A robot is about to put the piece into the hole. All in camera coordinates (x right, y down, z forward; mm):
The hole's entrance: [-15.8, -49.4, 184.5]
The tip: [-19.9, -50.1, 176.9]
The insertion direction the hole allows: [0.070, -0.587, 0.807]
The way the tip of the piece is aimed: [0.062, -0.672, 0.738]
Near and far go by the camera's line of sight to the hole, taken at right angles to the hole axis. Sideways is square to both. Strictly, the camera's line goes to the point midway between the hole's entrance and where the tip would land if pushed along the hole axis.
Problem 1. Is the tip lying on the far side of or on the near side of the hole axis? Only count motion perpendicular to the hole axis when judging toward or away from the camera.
Near side
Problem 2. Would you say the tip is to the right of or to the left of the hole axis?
Left
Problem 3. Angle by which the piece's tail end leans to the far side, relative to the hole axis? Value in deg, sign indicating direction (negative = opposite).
6
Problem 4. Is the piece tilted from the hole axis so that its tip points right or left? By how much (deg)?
Left, 3°
